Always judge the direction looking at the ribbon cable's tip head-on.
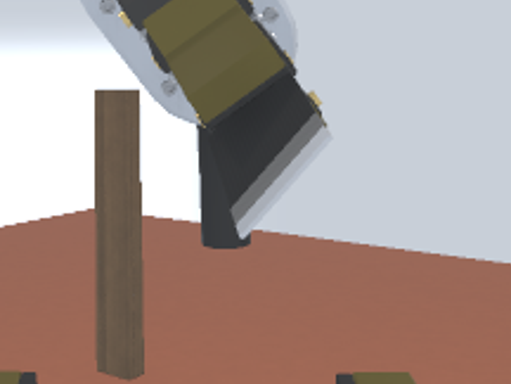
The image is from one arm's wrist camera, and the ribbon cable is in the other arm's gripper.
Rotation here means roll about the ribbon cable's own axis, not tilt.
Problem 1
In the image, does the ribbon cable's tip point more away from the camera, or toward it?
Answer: toward
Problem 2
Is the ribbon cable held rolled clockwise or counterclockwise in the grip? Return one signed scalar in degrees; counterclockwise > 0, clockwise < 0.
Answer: 16.5
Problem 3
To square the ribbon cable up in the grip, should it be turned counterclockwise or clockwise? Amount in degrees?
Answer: clockwise, 16.5°
